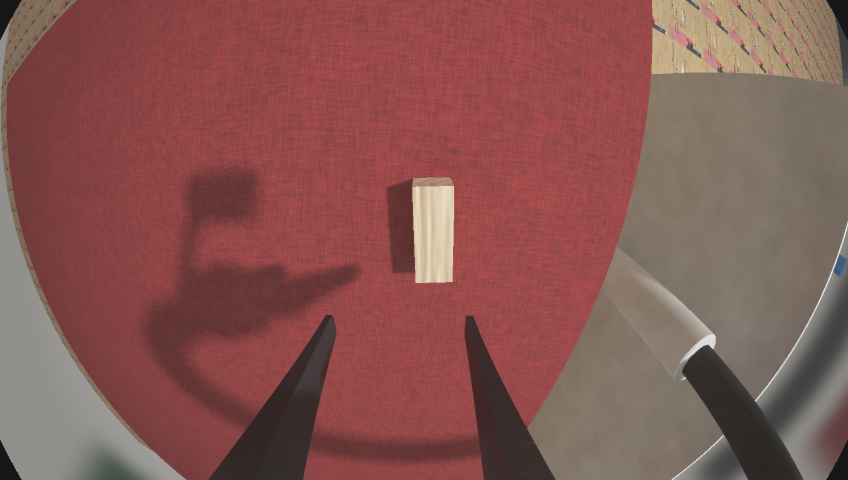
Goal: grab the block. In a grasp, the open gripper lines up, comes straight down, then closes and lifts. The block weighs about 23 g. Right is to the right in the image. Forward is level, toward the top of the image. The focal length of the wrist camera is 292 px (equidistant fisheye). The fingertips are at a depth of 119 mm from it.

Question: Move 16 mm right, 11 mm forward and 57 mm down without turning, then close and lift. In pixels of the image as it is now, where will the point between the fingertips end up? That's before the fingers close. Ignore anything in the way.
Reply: [432, 244]

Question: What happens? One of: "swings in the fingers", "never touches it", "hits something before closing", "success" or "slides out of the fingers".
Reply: never touches it
